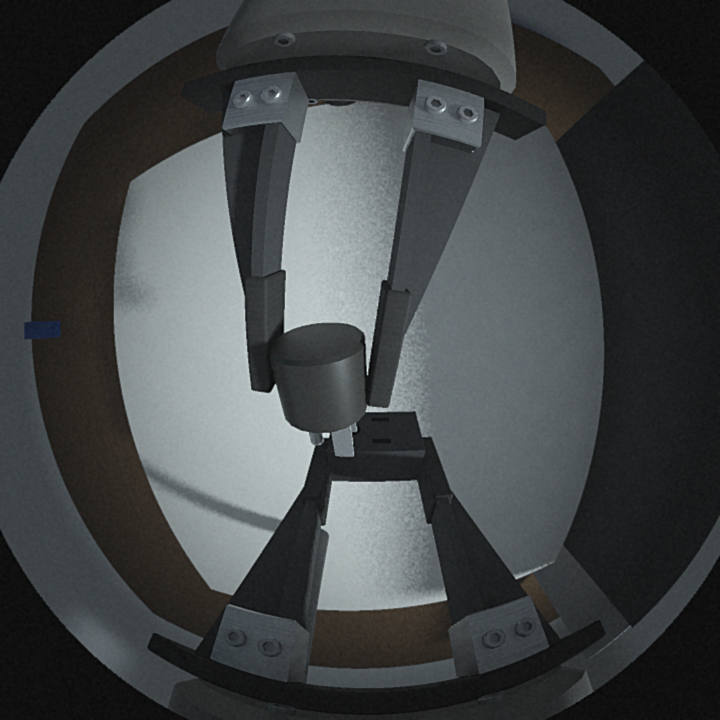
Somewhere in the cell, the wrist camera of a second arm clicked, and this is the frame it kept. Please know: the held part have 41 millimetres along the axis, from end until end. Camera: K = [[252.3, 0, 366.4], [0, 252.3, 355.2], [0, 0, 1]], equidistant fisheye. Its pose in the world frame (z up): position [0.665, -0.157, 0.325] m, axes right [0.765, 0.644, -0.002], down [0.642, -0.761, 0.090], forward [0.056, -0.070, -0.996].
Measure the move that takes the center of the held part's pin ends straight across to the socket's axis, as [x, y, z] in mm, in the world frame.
[7.9, 10.7, -8.2]
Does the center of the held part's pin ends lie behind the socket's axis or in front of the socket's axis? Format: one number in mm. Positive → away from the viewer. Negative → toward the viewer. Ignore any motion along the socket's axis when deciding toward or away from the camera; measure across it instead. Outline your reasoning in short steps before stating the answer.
Tip at (332, 442), socket at (367, 429)
Gap along the axis ≈ 1.4 mm
Pushed straight in, it lands at (333, 445)
Its miss has a component of 13.6 px toward the viewer
Scale that way ≈ 1.8 px/mm
Offset = 13.6 / 1.8 = 7.6 mm
Answer: -7.6
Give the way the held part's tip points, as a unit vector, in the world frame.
[0.63, -0.69, -0.35]
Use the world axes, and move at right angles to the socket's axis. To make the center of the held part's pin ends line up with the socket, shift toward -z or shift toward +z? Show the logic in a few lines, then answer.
Move to the right ≈ 13.7 mm, along [0.74, 0.67, -0.08]
Move away from the viewer ≈ 7.5 mm, along [-0.30, 0.21, -0.93]
z: 13.7 × -0.08 + 7.5 × -0.93 = -8.1 mm
Answer: -z
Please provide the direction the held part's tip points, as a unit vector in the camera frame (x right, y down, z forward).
[0.04, 0.90, 0.43]
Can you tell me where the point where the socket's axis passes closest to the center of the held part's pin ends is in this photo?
(367, 427)
